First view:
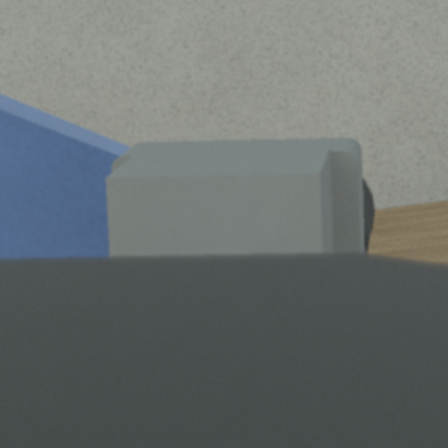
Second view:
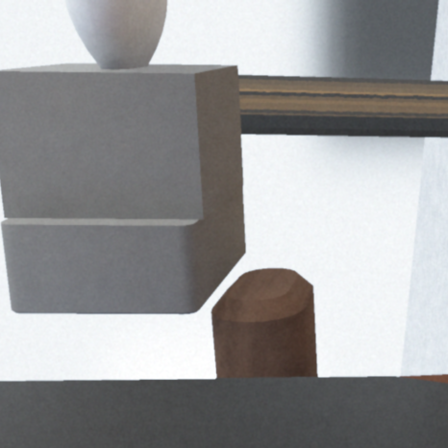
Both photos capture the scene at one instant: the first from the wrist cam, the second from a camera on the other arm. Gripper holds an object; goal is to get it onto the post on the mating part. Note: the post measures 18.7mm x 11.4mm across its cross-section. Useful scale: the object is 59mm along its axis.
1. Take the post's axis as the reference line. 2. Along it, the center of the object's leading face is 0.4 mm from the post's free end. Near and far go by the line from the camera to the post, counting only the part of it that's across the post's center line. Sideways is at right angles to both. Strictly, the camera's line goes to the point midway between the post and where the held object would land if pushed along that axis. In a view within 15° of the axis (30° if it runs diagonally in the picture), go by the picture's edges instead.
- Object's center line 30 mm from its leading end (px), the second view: (122, 34)
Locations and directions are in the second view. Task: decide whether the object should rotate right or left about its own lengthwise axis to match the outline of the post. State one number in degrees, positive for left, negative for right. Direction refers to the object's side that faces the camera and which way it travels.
0.3
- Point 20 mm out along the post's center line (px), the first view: (222, 398)
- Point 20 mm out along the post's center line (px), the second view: (253, 123)
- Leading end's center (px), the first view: (248, 223)
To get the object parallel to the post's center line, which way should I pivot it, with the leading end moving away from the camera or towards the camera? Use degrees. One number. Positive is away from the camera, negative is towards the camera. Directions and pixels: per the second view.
-0.5
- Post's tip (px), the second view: (263, 282)
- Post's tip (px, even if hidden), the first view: (245, 345)
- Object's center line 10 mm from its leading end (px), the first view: (237, 243)
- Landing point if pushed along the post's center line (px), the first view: (249, 223)
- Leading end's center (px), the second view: (142, 279)
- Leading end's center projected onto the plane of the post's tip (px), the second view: (142, 282)
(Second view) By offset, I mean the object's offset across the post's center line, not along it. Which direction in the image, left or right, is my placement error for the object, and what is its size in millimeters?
Left, 14.6 mm
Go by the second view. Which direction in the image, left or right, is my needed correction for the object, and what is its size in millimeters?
Right, 14.6 mm
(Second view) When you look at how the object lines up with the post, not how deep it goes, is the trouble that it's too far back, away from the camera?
Yes
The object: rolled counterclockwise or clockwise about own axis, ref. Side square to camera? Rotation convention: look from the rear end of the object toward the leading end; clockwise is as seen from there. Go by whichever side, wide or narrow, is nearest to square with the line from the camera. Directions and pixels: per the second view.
Clockwise
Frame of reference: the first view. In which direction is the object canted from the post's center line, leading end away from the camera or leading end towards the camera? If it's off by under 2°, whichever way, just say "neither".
neither
